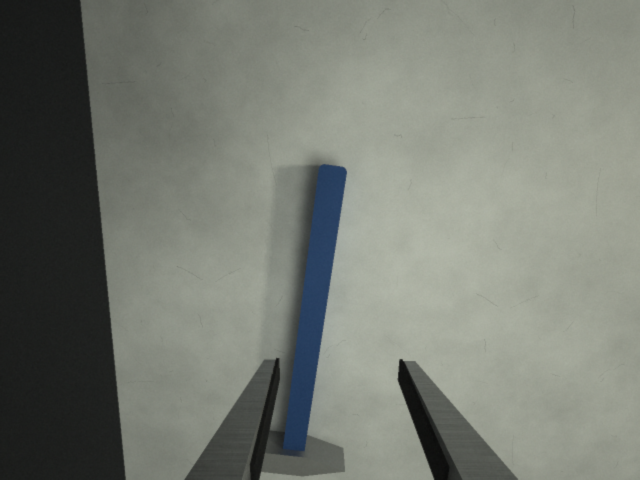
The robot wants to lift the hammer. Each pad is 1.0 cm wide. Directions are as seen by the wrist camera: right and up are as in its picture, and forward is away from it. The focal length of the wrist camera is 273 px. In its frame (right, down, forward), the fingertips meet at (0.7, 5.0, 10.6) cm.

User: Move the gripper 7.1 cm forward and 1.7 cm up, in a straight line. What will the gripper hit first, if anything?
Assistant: Nothing

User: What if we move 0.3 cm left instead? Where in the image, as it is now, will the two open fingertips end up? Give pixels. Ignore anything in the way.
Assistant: (271, 368) and (389, 369)

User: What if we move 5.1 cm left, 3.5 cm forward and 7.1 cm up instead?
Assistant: (190, 198) and (279, 198)

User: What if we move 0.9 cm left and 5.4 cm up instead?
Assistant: (255, 228) and (373, 229)

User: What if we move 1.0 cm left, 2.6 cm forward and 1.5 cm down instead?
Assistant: (267, 374) and (362, 375)
